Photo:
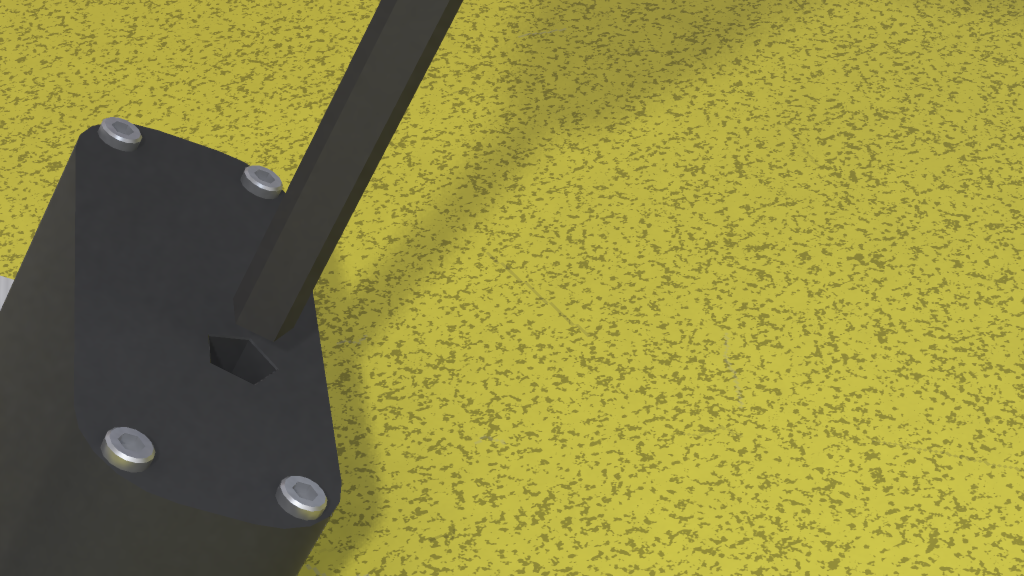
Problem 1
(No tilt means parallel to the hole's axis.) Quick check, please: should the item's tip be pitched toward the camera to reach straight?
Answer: Yes
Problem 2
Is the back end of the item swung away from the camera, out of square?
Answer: No
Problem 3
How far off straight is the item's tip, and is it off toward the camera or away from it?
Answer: 2°, away from the camera
